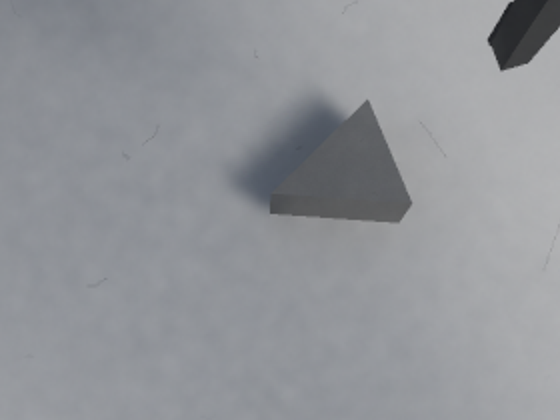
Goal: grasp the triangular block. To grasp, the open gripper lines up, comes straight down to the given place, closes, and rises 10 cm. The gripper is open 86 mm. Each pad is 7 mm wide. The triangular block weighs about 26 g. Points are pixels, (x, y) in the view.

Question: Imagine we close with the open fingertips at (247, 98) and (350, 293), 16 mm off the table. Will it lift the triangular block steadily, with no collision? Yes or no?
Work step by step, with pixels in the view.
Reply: Way in: clear.
The fingers overlap it by 12 mm from their tips.
Width at the pads: 12 mm
Once gripped, the pads press on it about 25° from head-on.
Weight: about 26 g
Center of mass: (346, 176), 20 mm horizontally from the middle of where it's gripped
The pads can hold that.
Answer: Yes
